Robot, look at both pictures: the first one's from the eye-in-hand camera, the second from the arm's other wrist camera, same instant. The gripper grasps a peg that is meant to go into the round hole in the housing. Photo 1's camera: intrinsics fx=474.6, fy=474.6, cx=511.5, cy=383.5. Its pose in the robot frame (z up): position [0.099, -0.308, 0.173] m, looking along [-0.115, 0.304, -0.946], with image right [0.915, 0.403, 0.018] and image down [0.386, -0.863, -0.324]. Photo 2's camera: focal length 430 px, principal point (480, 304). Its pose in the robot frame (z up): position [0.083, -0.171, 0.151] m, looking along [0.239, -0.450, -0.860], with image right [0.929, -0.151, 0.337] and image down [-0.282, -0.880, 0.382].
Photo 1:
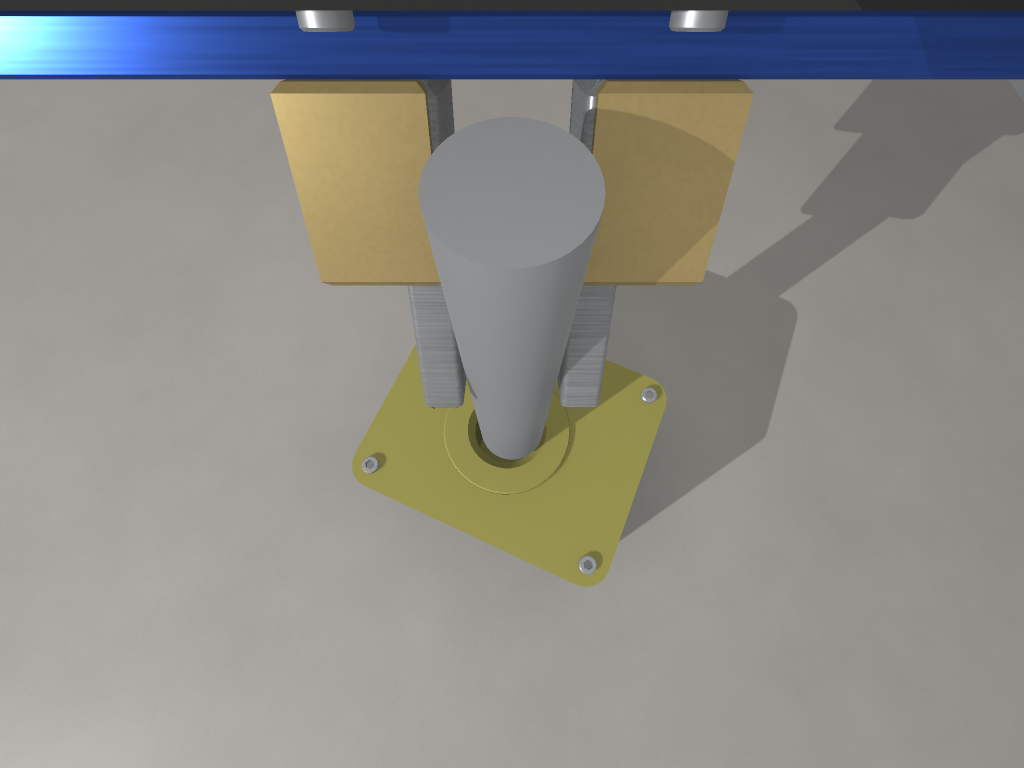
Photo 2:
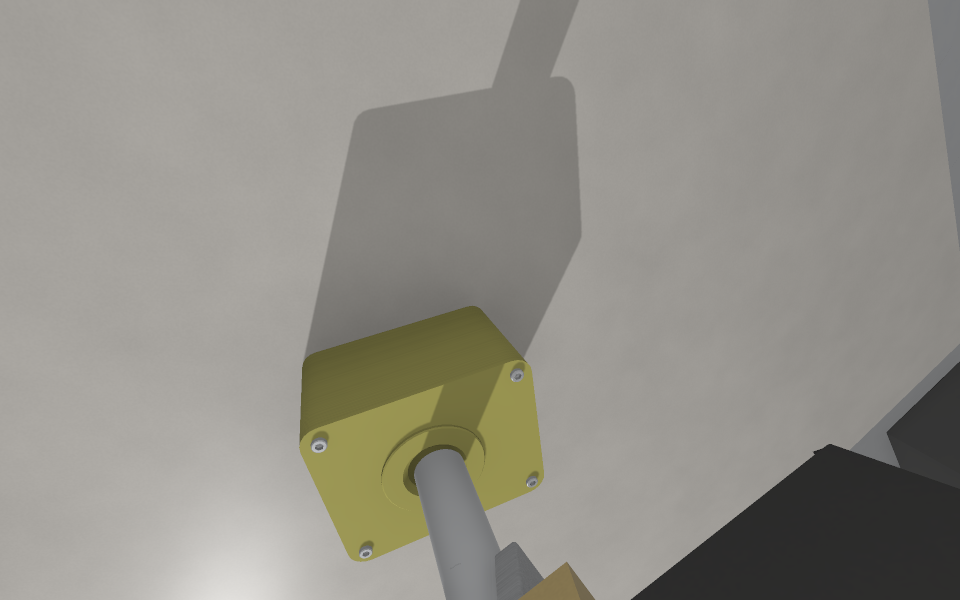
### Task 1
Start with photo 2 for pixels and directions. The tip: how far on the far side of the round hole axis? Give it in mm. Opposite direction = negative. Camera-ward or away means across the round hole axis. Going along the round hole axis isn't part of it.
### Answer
-0.3
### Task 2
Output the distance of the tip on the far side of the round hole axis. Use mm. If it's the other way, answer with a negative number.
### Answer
-0.3
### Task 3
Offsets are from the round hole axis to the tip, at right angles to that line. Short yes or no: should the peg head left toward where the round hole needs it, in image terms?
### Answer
Yes
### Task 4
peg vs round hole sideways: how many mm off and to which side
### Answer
1.3 mm, right
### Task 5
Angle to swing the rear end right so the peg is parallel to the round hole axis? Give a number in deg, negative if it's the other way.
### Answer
1
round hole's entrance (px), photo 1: (507, 428)
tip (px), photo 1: (511, 429)
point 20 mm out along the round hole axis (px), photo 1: (507, 408)
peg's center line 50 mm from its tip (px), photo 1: (511, 361)
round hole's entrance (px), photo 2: (435, 471)
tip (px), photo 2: (439, 469)
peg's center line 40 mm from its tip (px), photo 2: (478, 587)
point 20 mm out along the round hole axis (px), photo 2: (453, 521)
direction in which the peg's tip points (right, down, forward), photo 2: [-0.32, -0.39, 0.86]
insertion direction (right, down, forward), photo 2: [-0.34, -0.38, 0.86]
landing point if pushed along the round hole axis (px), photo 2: (439, 468)
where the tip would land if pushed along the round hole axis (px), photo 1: (511, 429)
